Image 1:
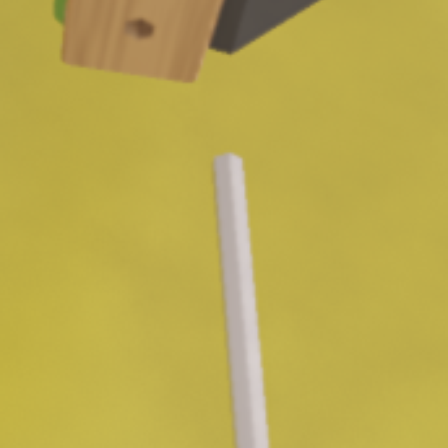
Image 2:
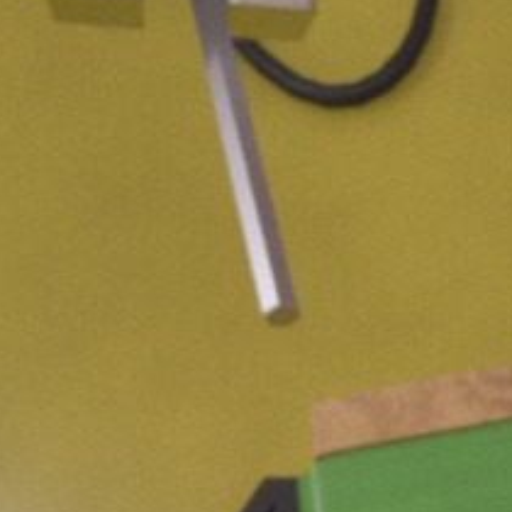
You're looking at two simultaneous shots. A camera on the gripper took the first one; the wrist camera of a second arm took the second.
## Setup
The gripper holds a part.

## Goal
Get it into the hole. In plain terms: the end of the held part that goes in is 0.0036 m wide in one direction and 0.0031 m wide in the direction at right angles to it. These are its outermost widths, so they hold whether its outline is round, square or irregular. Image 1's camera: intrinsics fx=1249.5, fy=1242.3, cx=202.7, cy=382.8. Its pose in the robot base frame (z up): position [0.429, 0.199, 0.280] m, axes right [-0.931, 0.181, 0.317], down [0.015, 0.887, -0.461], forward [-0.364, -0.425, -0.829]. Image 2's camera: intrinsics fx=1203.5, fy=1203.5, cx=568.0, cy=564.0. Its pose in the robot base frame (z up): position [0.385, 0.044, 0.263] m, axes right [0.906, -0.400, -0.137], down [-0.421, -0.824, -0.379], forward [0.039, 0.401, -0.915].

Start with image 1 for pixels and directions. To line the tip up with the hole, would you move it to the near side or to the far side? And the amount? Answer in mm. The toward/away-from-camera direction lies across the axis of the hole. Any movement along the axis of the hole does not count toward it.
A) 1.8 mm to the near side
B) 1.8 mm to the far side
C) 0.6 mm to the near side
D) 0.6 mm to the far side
A
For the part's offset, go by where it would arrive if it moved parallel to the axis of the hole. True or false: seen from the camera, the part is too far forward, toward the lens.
False
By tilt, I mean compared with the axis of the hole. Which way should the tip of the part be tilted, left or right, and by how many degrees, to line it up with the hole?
Right, 5 degrees
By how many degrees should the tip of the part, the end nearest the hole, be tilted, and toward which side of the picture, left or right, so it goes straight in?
5° to the right
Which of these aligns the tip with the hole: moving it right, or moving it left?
left
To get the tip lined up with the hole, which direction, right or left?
left
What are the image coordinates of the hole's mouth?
(139, 29)
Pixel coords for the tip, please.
(226, 161)
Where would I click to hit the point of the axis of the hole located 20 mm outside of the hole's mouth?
(129, 171)
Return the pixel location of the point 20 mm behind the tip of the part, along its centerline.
(239, 314)
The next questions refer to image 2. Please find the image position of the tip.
(282, 316)
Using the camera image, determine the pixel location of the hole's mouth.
(428, 442)
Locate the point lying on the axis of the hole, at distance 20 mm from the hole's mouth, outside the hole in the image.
(396, 267)
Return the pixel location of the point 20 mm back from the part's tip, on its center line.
(244, 159)
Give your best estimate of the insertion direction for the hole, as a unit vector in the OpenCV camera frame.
[0.20, 0.86, -0.47]
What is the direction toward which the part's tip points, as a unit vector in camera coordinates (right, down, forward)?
[0.29, 0.86, -0.43]
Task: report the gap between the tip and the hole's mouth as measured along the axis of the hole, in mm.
16.7
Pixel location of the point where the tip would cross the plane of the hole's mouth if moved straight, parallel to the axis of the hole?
(301, 468)
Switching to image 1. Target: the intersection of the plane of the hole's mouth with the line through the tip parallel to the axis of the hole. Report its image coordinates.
(229, 44)
